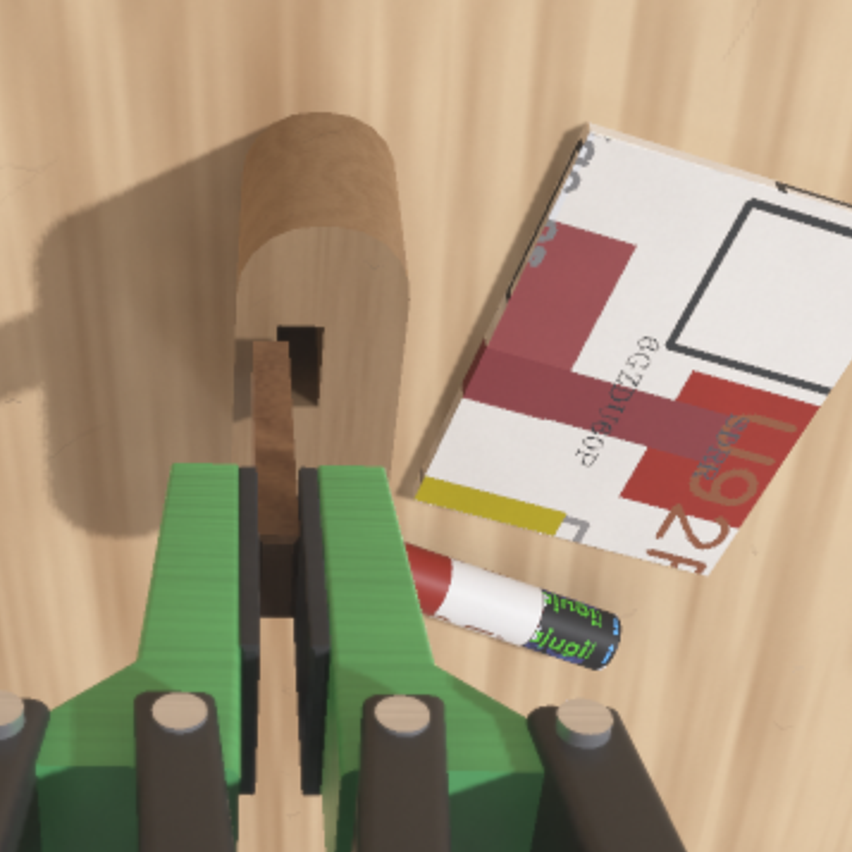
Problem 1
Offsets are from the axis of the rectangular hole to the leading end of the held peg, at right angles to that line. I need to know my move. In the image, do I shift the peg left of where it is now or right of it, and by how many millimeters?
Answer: Right of it, 4 mm
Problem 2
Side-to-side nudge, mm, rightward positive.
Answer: 4 mm
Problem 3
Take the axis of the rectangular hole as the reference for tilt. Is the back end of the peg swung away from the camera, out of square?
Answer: No
